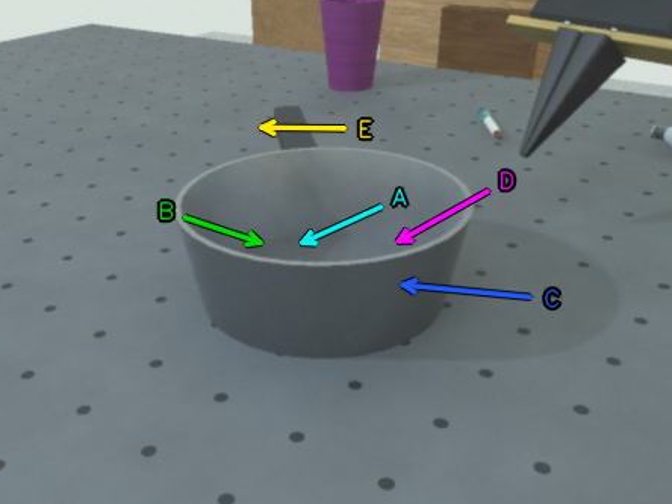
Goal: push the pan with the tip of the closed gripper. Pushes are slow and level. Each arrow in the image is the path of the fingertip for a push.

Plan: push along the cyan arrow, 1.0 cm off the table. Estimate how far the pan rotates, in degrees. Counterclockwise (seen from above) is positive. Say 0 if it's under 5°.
16
